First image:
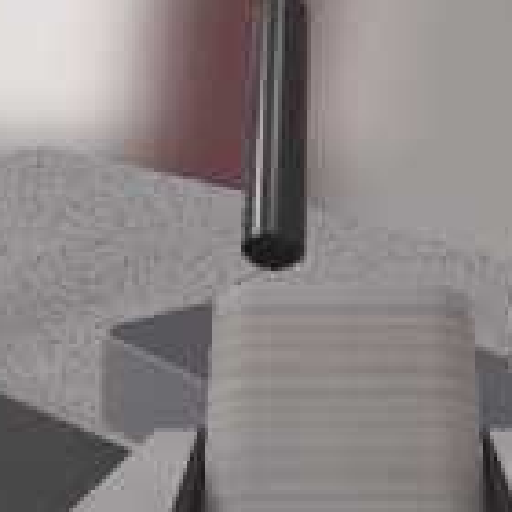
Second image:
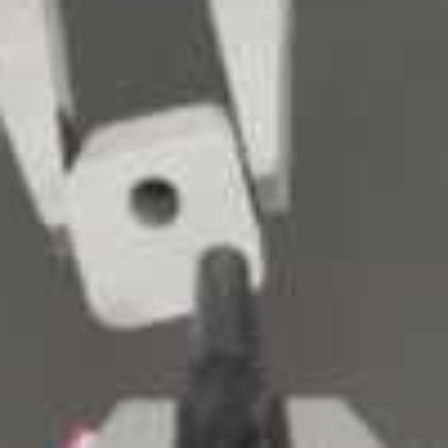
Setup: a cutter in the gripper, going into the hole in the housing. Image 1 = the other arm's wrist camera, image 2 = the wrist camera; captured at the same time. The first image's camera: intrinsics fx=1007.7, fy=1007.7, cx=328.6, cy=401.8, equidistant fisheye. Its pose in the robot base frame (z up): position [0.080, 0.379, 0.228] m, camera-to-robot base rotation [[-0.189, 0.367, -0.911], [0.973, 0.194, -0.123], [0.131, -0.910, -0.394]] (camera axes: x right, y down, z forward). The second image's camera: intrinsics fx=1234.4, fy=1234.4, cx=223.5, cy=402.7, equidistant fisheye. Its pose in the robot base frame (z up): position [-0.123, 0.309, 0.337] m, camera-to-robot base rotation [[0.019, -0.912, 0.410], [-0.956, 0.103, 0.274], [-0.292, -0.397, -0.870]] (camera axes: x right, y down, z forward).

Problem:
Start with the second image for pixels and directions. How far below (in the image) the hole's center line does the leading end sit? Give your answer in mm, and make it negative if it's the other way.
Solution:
6
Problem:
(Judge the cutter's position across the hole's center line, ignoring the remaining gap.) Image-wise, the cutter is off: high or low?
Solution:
Low
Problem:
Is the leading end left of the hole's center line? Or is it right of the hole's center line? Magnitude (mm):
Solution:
Right, 10 mm
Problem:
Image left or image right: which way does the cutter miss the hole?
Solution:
Image right
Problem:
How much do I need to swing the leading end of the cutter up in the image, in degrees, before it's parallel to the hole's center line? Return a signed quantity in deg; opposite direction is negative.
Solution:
0
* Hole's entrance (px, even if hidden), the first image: x=343, y=322
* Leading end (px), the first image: x=273, y=256
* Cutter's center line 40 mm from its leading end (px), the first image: x=282, y=27
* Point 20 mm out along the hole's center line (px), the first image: x=342, y=175
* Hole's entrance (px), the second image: x=154, y=203
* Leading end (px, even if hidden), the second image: x=222, y=269
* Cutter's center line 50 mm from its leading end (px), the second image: x=228, y=404
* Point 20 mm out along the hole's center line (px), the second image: x=147, y=235
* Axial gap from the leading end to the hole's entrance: 14 mm
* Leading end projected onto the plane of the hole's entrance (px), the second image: x=221, y=244
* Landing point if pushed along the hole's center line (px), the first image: x=270, y=359
